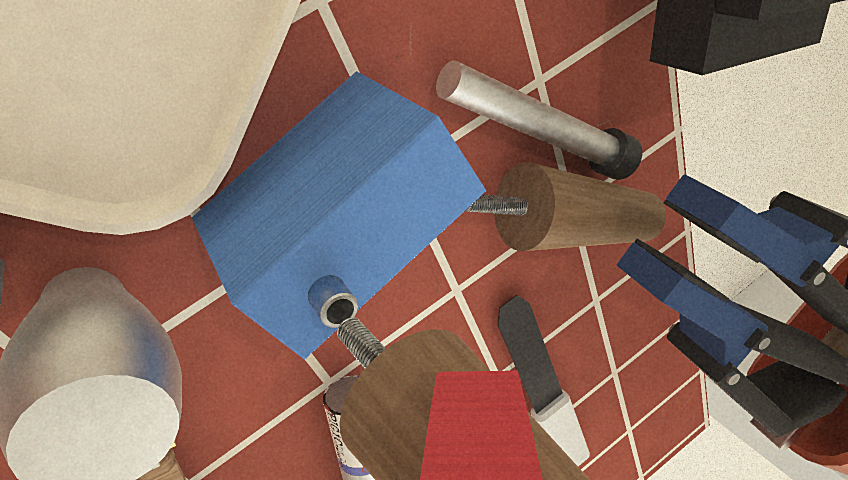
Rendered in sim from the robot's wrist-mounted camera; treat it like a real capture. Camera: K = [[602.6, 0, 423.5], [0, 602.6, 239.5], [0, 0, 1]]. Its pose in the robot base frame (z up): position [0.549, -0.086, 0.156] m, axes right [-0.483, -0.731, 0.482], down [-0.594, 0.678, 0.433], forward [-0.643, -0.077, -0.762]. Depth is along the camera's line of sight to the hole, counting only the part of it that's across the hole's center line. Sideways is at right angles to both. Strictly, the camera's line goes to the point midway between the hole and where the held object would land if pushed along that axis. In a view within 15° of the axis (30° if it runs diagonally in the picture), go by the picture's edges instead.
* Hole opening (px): [340, 311]
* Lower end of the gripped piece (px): [348, 328]
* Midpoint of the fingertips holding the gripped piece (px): [479, 447]
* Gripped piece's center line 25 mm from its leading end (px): [411, 399]
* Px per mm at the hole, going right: 4.7
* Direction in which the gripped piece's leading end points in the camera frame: [-0.57, -0.44, 0.70]
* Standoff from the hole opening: 2 mm
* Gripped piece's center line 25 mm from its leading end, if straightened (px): [399, 401]
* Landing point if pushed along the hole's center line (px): [345, 323]
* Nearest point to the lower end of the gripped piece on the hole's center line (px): [343, 315]
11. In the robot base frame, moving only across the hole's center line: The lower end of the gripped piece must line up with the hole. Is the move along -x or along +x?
+x
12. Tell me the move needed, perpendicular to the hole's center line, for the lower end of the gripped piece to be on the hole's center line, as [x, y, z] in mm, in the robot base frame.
[3.5, -1.3, 0.0]
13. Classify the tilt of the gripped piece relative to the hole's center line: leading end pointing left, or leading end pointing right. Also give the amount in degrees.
Left, 4.6°
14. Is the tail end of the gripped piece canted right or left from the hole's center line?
Right
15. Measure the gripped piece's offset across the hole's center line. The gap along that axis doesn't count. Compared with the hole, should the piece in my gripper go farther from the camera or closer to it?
It should go closer to the camera.
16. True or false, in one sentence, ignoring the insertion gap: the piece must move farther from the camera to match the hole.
False, it must not move farther from the camera.
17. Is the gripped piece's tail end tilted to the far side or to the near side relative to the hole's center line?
Far side
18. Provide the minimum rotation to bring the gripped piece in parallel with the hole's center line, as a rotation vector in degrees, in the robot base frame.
[-4, 5, 0]
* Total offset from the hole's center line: 4 mm
